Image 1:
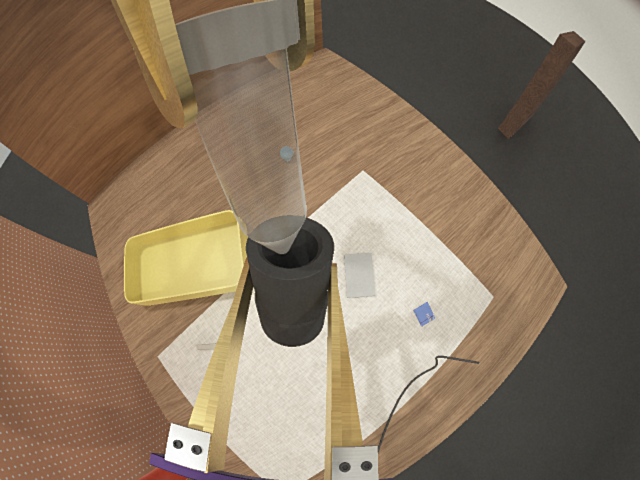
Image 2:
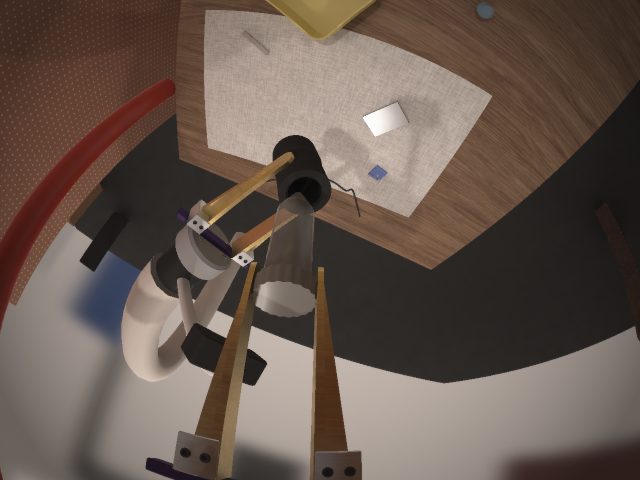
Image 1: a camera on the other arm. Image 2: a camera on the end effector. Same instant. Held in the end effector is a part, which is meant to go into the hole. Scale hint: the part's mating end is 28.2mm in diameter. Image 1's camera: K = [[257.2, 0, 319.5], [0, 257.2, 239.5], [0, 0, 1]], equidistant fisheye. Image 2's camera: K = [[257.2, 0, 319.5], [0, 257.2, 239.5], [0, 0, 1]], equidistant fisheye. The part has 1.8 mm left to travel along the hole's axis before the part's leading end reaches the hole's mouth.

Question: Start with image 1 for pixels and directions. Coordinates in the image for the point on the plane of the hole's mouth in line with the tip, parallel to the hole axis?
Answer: [282, 250]
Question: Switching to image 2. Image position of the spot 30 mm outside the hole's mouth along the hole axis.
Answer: [311, 215]
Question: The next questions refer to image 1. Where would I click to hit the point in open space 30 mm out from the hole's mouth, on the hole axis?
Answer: [289, 193]
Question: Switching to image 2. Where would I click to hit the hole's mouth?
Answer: [305, 193]
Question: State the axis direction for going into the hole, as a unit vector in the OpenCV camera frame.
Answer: [-0.19, -0.67, 0.72]
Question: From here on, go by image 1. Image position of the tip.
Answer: [282, 247]
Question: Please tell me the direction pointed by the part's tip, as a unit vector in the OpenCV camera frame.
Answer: [0.05, 0.57, 0.82]
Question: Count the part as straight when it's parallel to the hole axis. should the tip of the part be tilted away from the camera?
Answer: no
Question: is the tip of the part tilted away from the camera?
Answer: yes
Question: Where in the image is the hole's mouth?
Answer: [290, 243]
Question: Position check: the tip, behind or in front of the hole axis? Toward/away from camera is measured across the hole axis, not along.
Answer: In front
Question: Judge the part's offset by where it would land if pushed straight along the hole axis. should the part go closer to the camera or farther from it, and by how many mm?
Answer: farther from the camera, 4.6 mm
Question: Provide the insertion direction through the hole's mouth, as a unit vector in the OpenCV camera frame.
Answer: [-0.07, 0.70, 0.71]
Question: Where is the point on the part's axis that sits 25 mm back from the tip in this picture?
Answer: [272, 214]
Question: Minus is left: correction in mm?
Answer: 3.8 mm
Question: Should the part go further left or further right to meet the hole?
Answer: right
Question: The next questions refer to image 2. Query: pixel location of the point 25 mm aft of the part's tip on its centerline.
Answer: [295, 214]
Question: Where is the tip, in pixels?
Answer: [298, 195]
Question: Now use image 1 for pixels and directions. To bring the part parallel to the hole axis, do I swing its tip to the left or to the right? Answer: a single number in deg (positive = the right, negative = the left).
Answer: -8
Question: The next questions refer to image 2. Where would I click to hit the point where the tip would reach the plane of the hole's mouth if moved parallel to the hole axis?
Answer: [298, 194]
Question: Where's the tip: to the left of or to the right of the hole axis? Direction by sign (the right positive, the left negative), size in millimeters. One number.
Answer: -5.9
